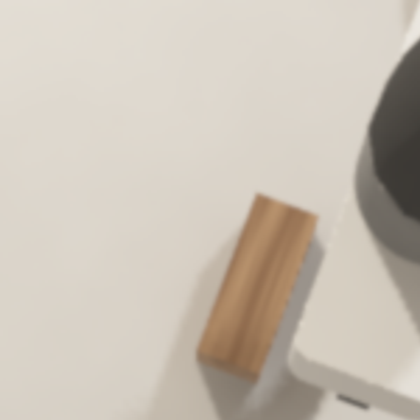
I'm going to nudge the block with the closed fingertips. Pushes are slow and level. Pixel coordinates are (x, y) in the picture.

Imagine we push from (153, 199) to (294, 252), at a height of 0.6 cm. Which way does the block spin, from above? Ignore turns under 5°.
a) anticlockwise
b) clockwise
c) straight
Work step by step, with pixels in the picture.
In the picture, it goes mostly right.
The center of mass is at (256, 289).
The push's line passes above the center of mass.
Pushing right, above the center of mass, turns it clockwise.
Answer: b
